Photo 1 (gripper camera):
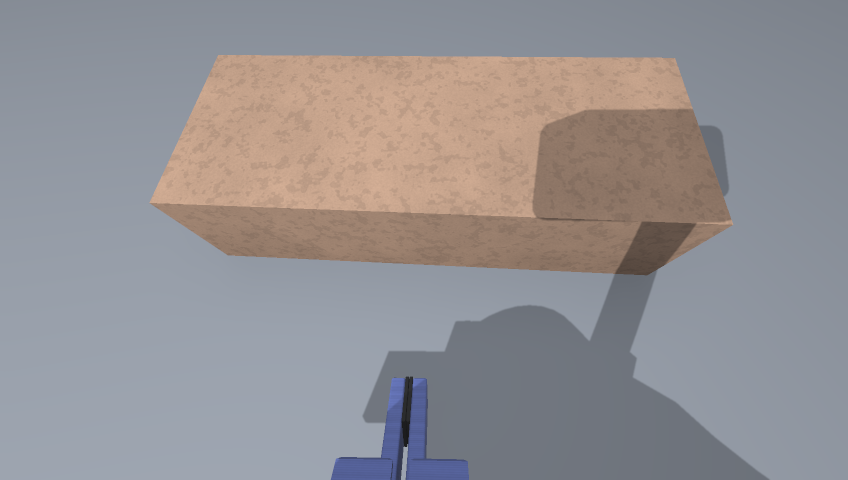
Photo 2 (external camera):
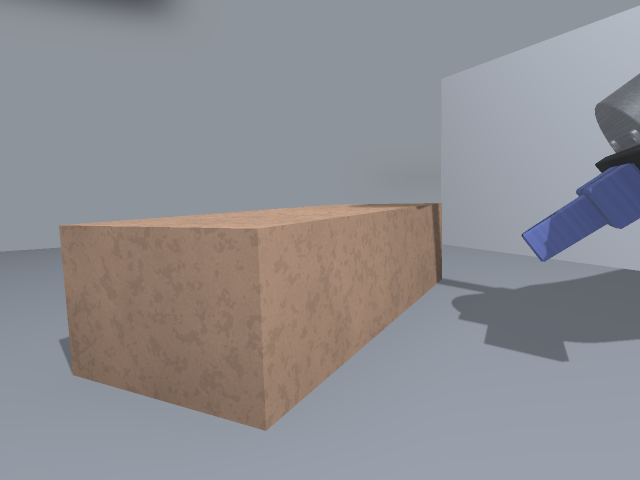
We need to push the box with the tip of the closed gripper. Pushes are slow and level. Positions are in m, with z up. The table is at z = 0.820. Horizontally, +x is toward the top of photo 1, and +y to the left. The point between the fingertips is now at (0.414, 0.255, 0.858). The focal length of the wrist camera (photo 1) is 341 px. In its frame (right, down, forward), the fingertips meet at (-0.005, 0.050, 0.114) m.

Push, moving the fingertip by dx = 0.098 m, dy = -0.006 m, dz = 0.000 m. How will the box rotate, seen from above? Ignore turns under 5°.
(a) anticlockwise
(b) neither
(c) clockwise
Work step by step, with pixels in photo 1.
The push goes from (410, 389) to (427, 153).
In photo 1, it goes mostly up.
The center of mass is at (432, 164). Projected to the push's height, it's at (431, 150).
The push's line passes through the center of mass.
Pushing up, through the center of mass, slides it with almost no turn.
Answer: b
